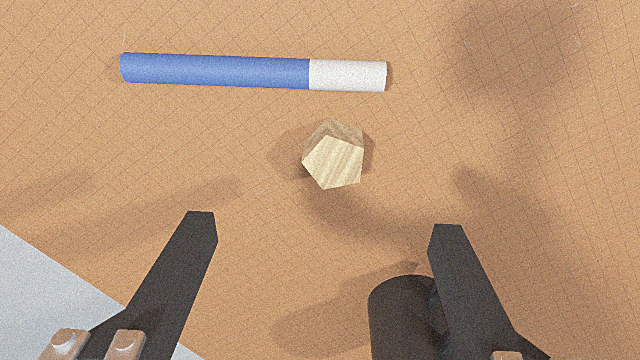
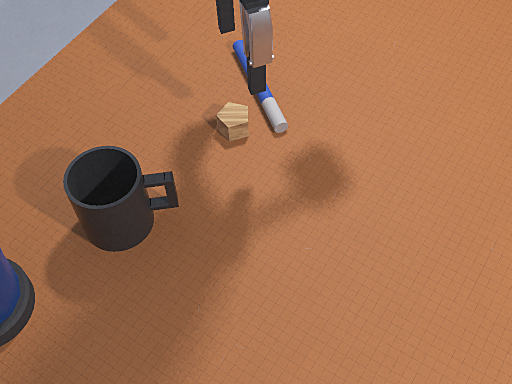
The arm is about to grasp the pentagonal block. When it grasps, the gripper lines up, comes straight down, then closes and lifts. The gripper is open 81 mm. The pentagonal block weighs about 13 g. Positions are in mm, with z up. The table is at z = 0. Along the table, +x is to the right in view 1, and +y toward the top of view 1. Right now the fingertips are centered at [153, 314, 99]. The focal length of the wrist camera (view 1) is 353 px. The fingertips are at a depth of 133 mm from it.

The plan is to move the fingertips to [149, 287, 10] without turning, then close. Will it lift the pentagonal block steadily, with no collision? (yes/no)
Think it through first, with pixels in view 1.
Open fingertips: [257, 166] and [385, 172]
Their height above the table: 10 mm
Way in: clear.
The fingers overlap it by 15 mm from their tips.
Width at the pads: 28 mm
Once gripped, the pads press on it about 20° from head-on.
Weight: about 13 g
Center of mass: [334, 154], 12 mm horizontally from the middle of where it's gripped
The pads can hold that.
Answer: yes
